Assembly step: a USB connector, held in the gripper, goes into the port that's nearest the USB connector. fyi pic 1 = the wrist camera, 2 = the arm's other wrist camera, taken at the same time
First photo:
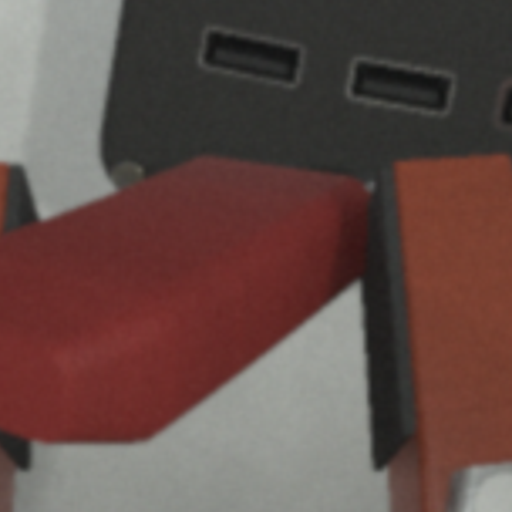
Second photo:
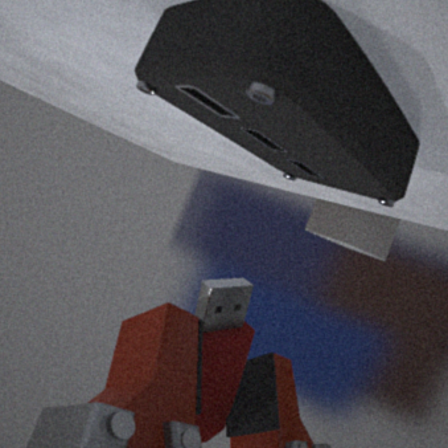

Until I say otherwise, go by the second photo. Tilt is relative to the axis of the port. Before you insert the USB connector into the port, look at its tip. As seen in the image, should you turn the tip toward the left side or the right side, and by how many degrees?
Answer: The right side, 9 degrees
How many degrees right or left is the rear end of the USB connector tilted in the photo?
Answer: 9° right.
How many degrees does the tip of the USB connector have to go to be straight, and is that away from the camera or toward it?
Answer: 13°, away from the camera
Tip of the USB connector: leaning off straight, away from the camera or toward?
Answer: Toward
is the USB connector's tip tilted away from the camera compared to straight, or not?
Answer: no
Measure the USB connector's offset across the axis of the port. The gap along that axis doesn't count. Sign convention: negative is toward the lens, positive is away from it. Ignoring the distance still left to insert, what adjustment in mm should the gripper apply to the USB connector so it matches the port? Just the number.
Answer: -1
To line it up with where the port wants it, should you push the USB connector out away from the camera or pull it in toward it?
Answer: Pull in
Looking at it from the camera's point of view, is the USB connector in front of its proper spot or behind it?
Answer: behind
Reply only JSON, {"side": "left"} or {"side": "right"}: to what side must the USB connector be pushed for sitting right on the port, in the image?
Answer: {"side": "left"}
